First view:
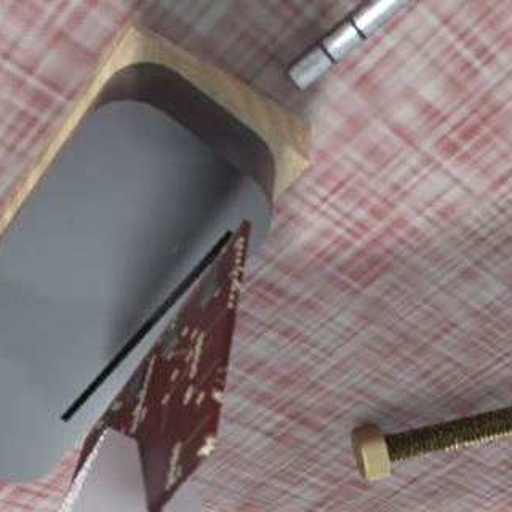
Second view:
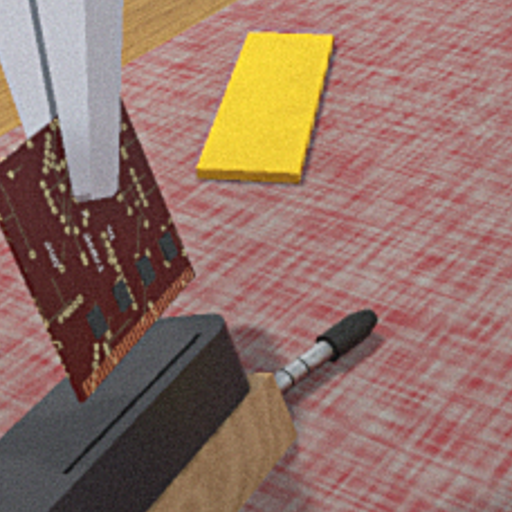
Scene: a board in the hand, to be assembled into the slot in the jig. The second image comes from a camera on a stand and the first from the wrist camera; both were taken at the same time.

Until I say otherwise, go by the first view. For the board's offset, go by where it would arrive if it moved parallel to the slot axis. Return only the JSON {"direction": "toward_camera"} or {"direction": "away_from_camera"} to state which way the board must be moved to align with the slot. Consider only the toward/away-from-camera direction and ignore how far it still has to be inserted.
{"direction": "away_from_camera"}
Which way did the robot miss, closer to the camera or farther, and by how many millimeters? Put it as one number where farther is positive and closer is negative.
-9.4 mm
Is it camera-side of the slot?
Yes.
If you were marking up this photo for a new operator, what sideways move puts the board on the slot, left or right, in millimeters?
Left, 4.5 mm
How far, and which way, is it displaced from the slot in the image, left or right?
4.5 mm right
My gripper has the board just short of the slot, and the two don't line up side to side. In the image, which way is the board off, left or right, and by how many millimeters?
Right, 4.5 mm
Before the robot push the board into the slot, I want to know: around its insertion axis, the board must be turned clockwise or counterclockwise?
Clockwise
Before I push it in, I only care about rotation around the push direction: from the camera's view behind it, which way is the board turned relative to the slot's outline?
Counterclockwise
